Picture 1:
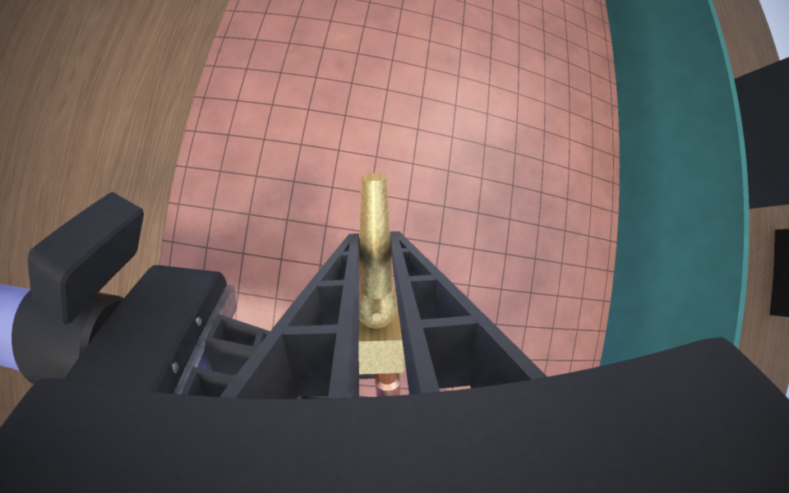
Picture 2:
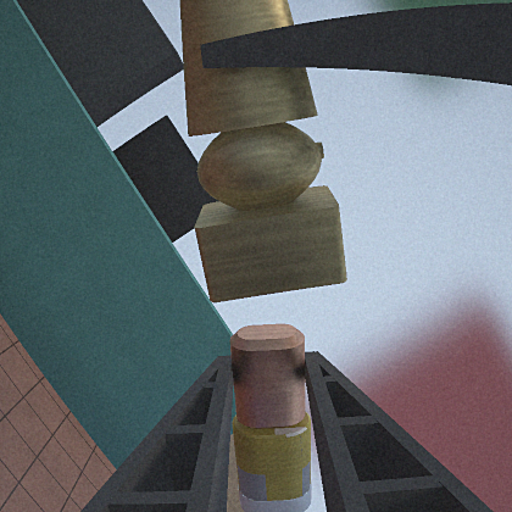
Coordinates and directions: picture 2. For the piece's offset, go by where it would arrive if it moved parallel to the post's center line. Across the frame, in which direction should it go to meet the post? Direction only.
left
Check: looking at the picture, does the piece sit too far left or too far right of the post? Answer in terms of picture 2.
Too far right
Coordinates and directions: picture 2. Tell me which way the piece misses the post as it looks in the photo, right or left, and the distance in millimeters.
Right, 3 millimeters
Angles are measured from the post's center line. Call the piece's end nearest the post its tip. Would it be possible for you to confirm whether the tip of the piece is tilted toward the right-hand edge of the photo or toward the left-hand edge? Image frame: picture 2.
It is tilted toward the right-hand edge.
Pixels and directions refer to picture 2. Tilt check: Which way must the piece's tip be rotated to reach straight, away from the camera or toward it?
The tip must be rotated 2° away from the camera.
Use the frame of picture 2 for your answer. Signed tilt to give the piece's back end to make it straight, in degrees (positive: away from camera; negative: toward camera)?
-2°
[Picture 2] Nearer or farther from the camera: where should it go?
farther
